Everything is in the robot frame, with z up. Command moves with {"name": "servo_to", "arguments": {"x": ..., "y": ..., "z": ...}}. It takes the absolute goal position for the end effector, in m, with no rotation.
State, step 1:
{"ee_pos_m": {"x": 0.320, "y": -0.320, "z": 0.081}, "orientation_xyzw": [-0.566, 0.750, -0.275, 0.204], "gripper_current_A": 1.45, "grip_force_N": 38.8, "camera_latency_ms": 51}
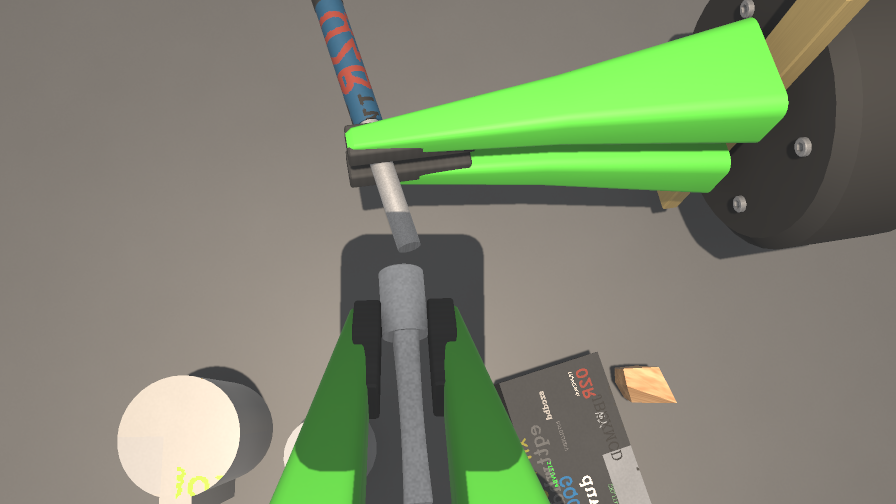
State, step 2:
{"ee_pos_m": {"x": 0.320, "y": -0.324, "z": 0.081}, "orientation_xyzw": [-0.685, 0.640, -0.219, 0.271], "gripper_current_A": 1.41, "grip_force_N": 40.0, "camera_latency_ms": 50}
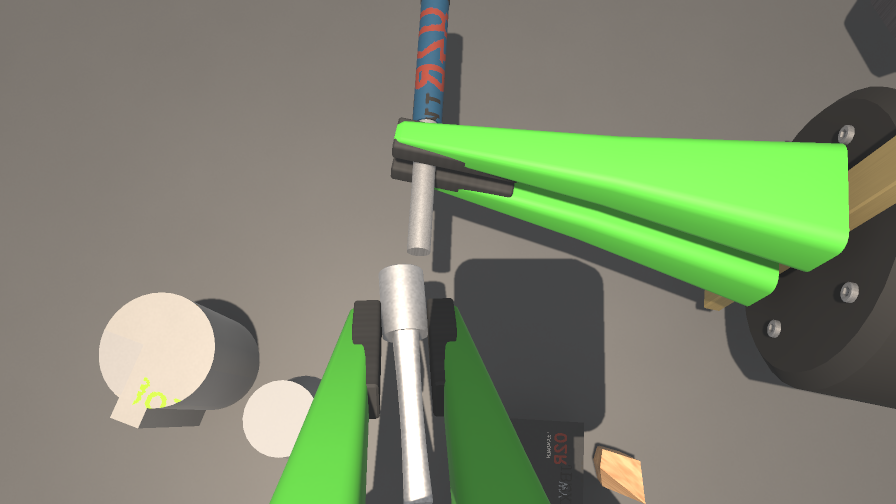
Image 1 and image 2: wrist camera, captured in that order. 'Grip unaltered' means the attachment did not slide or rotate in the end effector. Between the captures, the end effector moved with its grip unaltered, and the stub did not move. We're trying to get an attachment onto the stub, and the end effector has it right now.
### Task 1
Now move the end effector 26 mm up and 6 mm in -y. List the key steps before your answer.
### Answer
Now at {"x": 0.320, "y": -0.324, "z": 0.081}
Move by {"x": 0.000, "y": -0.006, "z": 0.026}
x: 0.320 + 0.000 = 0.320
y: -0.324 - 0.006 = -0.330
z: 0.081 + 0.026 = 0.107
Answer: {"name": "servo_to", "arguments": {"x": 0.320, "y": -0.330, "z": 0.107}}
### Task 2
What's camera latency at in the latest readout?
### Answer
50 ms
